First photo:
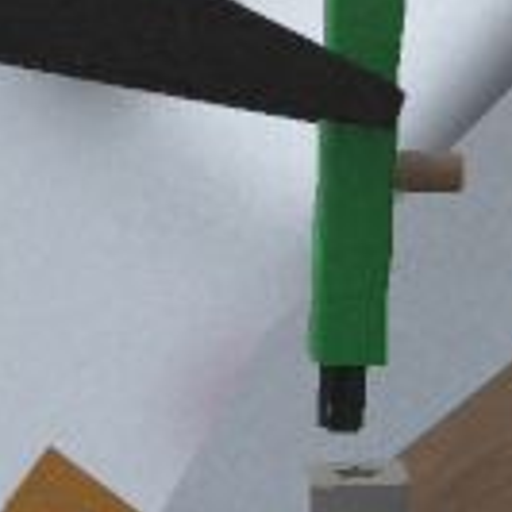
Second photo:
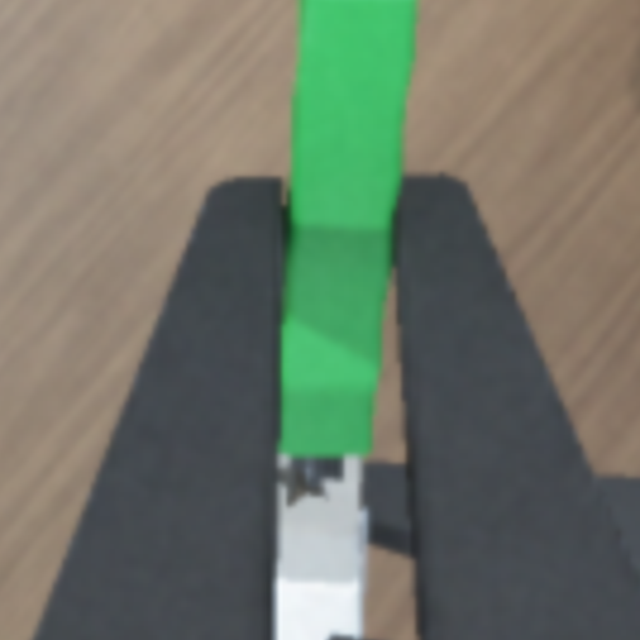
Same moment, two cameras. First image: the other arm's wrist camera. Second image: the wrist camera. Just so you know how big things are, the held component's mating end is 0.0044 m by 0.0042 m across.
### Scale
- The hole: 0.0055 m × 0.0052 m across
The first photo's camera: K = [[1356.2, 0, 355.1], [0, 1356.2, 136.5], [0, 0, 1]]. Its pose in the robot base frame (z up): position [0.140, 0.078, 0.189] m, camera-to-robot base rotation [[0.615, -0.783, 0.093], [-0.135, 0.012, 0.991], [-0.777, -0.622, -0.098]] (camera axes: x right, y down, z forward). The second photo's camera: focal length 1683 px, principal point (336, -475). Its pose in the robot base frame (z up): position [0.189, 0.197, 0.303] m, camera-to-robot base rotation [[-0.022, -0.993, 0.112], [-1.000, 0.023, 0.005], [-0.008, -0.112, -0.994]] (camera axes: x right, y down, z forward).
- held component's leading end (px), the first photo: (341, 428)
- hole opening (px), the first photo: (356, 472)
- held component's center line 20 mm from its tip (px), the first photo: (352, 210)
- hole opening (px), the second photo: (302, 475)
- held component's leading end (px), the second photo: (319, 465)
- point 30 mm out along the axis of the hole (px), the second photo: (288, 255)
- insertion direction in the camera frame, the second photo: [0.02, 0.84, 0.54]
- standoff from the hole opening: 4.4 mm
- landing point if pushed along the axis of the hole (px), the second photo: (320, 494)
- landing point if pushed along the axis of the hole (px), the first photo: (342, 477)
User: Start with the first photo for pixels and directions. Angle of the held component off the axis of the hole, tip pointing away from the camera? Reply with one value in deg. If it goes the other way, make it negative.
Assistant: 4
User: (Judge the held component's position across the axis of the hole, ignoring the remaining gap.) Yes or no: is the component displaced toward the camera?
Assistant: Yes
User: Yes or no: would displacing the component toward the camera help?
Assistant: No
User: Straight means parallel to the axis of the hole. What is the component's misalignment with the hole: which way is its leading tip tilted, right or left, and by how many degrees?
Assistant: Left, 4 degrees
